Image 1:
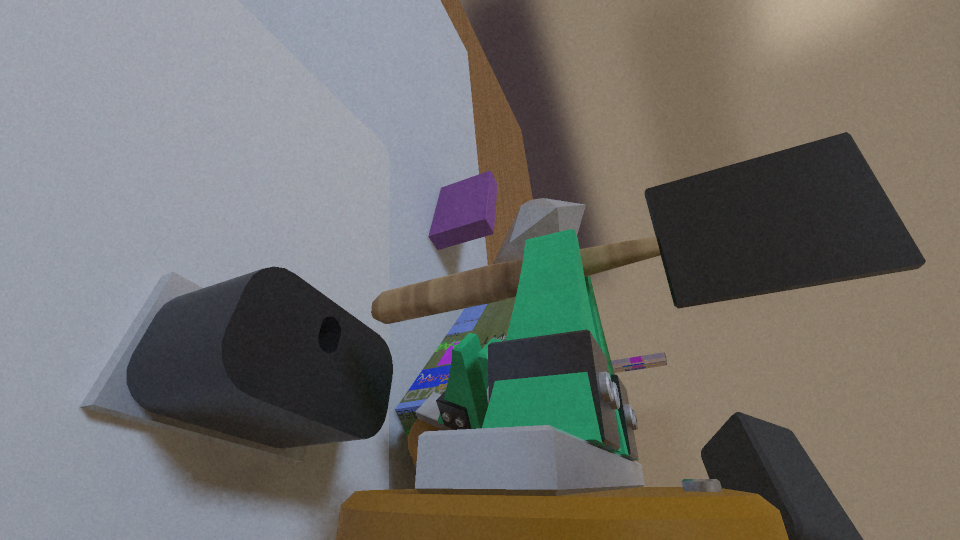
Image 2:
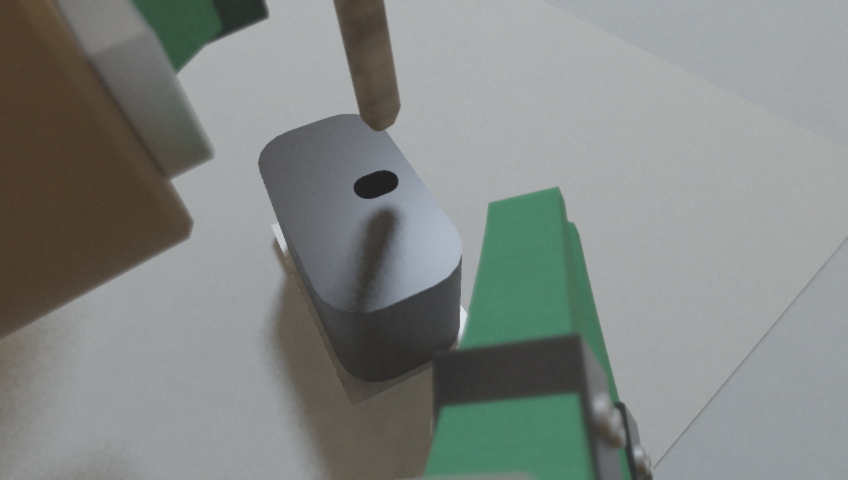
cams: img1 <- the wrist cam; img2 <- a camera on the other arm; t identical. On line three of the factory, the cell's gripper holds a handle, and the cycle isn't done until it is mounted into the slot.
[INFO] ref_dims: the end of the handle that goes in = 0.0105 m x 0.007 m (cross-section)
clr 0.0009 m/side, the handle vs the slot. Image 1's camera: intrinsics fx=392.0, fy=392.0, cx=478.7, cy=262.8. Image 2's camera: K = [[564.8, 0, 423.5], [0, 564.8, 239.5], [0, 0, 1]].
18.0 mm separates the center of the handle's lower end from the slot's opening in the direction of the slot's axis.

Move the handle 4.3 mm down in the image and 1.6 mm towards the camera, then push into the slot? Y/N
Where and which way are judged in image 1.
No. Tilt the handle's back end 4 degrees away from the camera, pivoting on its leading end. Roll it 12 degrees clockwise, as seen from its back end. Then make that move, and slide it straight in.
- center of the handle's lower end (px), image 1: (376, 309)
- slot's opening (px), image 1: (330, 334)
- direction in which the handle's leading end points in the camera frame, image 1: [-0.89, 0.23, 0.39]
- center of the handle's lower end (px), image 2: (383, 123)
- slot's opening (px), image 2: (376, 184)
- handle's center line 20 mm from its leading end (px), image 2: (368, 51)
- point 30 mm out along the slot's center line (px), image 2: (362, 91)
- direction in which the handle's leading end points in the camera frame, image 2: [0.10, 0.62, 0.77]
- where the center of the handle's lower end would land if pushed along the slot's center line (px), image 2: (389, 175)
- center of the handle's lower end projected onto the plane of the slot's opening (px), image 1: (330, 320)
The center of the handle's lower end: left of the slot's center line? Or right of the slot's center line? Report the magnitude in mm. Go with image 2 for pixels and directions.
3.8 mm right
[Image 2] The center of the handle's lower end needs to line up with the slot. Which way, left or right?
left
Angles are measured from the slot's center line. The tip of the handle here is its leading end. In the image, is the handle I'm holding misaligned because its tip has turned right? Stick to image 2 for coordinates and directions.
Yes
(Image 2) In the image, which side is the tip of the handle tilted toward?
Right
